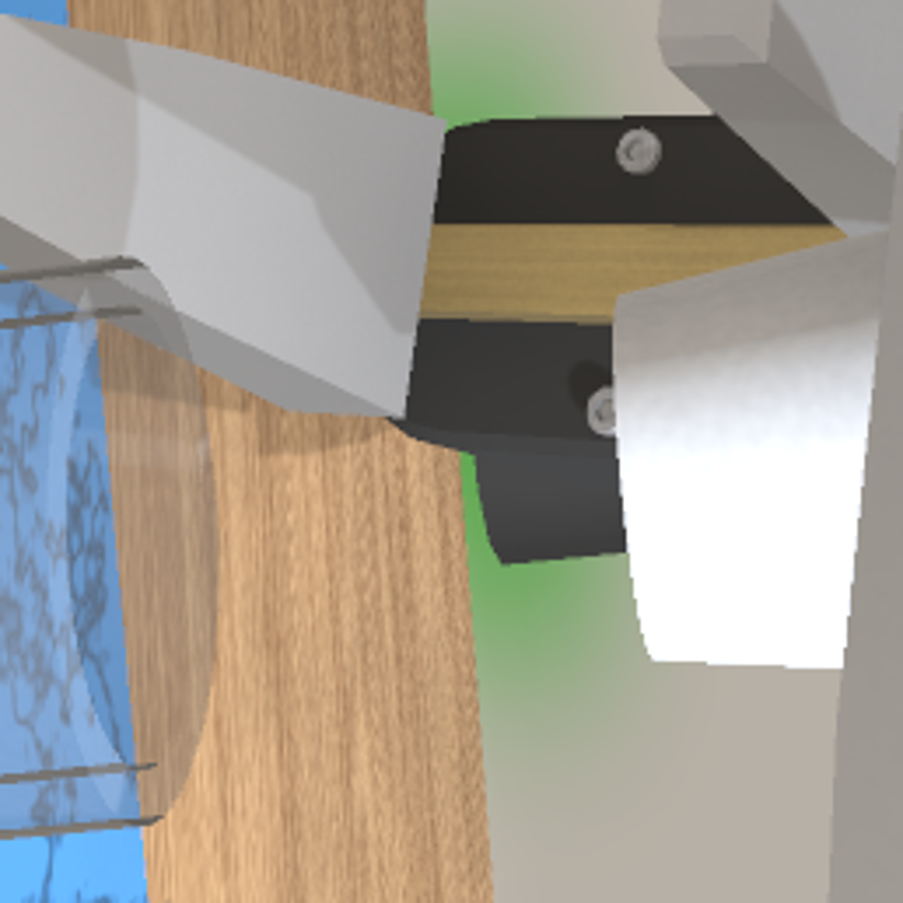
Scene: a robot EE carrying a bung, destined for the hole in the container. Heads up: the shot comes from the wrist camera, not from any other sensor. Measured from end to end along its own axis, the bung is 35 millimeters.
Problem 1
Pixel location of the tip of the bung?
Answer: (637, 473)
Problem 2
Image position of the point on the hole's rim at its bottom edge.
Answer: (152, 768)
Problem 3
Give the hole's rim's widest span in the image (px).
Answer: 462 px
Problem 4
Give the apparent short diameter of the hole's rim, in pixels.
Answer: 139 px
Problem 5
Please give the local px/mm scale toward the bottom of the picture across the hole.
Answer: 19.4
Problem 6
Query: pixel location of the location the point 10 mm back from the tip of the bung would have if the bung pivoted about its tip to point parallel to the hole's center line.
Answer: (826, 453)
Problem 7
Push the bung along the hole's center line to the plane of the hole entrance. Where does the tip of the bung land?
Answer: (140, 526)
